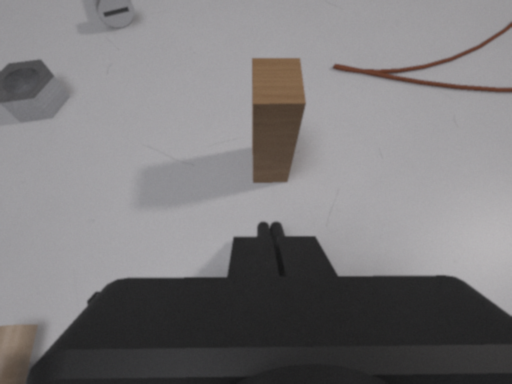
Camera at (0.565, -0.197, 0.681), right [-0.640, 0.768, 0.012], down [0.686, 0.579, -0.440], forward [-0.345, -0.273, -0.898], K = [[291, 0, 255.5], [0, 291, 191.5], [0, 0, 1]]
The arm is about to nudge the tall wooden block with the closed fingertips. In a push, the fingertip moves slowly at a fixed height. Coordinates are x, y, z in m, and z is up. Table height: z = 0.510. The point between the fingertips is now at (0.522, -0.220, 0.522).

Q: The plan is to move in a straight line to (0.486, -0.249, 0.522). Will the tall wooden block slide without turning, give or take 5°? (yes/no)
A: yes
